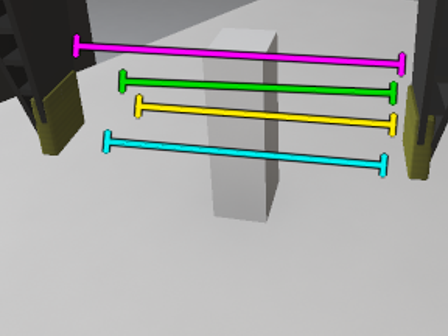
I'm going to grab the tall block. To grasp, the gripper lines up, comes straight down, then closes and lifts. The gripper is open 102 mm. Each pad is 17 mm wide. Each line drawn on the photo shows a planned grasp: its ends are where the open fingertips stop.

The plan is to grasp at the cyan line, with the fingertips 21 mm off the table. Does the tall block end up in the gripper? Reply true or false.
true
